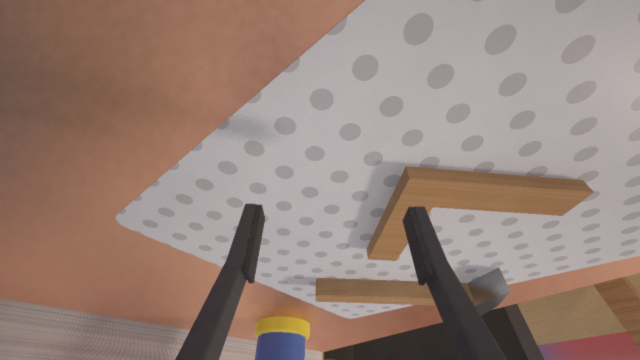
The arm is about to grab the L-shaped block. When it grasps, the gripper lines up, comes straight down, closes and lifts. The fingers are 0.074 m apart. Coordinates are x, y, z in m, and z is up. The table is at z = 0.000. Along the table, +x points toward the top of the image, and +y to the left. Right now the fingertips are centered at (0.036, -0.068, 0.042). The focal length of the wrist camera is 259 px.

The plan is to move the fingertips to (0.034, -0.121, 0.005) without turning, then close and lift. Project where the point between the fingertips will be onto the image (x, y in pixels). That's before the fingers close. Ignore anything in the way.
(416, 166)

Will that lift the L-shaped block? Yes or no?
No
